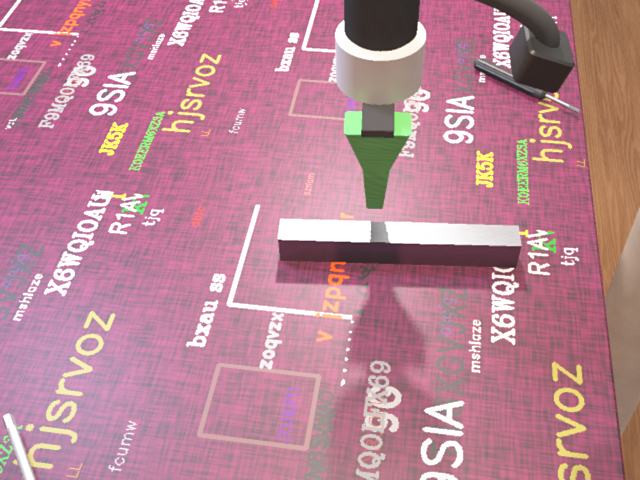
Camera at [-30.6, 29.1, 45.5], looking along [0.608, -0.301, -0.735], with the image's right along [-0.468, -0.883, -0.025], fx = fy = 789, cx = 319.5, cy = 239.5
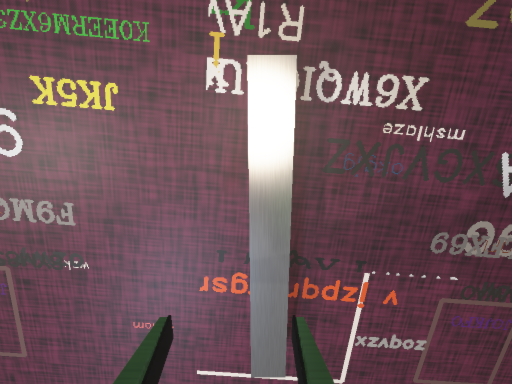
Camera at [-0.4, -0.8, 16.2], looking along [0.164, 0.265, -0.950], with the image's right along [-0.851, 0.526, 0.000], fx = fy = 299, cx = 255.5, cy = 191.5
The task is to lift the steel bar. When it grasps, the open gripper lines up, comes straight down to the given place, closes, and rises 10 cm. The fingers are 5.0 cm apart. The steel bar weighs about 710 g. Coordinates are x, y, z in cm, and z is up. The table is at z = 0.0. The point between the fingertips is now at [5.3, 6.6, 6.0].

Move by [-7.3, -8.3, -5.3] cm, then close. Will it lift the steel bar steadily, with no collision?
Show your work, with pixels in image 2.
Open fingertips: [221, 58] and [327, 58]
Their height above the table: 0.7 cm
Way in: clear.
The fingers overlap it by 1.7 cm from their tips.
Width at the pads: 2.0 cm
Once gripped, the pads press on it head-on.
Weight: about 710 g
Center of mass: [268, 234], 8.8 cm horizontally from the middle of where it's gripped
That's more twist than the pads can resist.
Answer: No.
